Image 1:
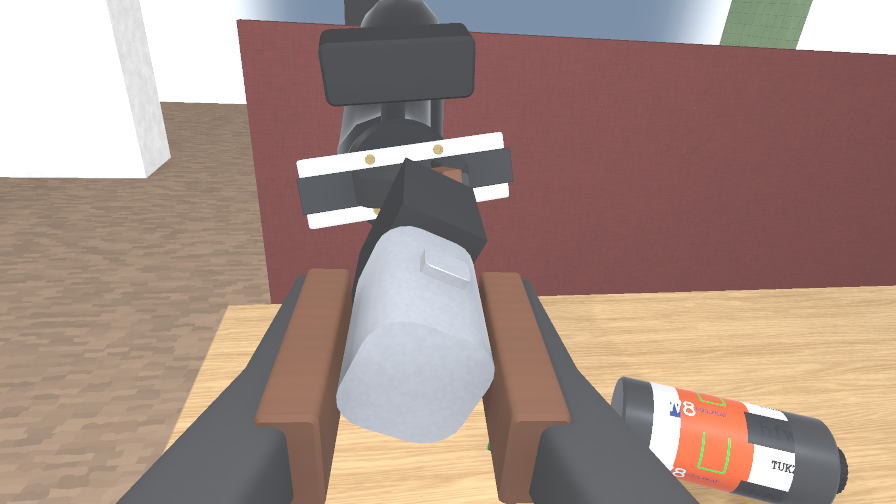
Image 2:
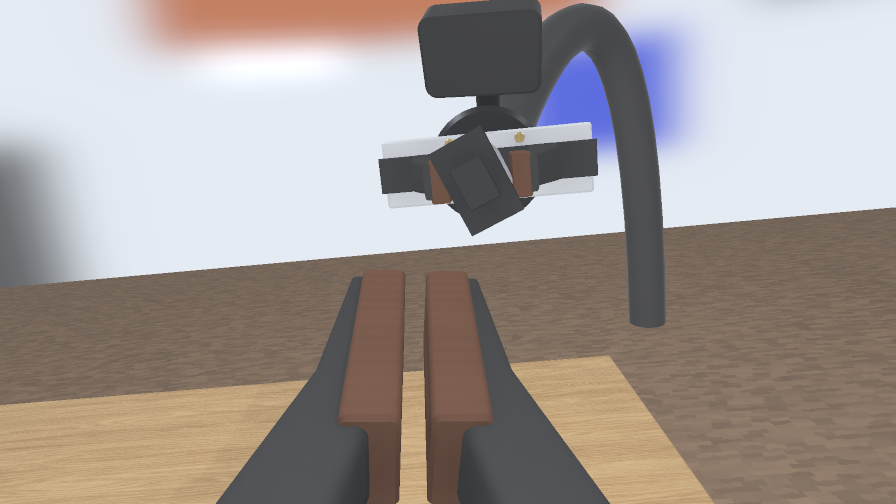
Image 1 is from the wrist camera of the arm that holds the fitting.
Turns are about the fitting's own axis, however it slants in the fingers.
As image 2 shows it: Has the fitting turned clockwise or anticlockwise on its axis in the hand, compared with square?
anticlockwise
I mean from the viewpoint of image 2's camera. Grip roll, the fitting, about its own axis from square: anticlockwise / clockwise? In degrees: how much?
anticlockwise, 24 deg
